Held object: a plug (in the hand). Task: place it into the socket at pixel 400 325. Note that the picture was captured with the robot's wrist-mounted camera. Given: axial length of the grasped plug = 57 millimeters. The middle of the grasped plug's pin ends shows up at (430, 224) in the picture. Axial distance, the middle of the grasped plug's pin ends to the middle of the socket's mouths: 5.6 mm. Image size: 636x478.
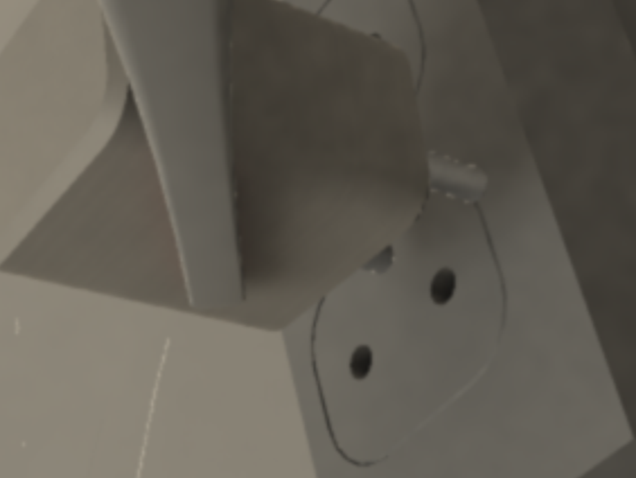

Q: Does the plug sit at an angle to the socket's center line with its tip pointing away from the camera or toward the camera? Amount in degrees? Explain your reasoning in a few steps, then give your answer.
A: If it were straight, the plug would be seen about 52° from end-on
It's seen about 52° from end-on
Its tail end leans 52 - 52 = 0°
Answer: 0°
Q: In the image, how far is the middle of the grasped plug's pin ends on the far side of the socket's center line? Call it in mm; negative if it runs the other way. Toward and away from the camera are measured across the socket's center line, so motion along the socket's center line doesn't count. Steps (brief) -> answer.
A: Tip at (430, 224), socket at (400, 325)
Gap along the axis ≈ 5.6 mm
Pushed straight in, it lands at (461, 233)
Its miss has a component of 35.4 px toward the camera
Scale that way ≈ 4.59 px/mm
Offset = 35.4 / 4.59 = 7.7 mm
Answer: -7.7
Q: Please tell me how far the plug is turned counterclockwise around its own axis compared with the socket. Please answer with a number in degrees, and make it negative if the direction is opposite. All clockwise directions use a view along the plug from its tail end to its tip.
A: -7
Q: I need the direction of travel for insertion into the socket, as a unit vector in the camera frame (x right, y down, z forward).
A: [0.79, 0.11, 0.60]
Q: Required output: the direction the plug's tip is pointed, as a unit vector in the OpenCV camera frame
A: [0.80, 0.12, 0.59]
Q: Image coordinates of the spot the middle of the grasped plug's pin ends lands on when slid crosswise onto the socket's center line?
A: (369, 318)
